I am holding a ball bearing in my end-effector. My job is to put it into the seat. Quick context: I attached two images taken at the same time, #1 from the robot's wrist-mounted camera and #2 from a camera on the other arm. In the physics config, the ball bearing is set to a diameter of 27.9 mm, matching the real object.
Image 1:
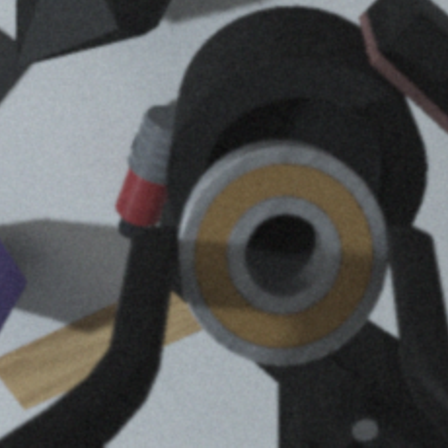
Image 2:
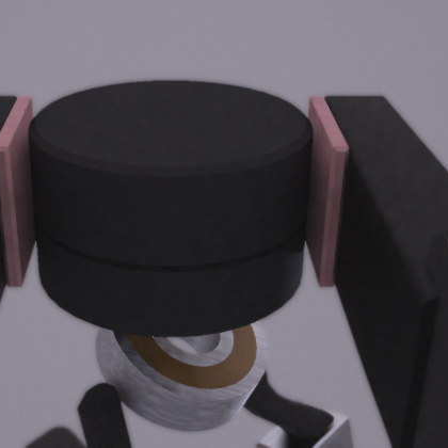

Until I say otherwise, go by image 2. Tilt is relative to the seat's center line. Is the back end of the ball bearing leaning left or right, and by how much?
Left, 20°
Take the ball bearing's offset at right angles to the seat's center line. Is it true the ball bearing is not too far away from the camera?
No
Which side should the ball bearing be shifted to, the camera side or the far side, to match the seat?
The camera side, 2.0 mm.
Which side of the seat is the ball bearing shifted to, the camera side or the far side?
The far side, 2.0 mm.
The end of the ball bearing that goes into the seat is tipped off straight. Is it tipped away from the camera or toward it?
toward
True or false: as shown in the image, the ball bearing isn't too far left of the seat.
True
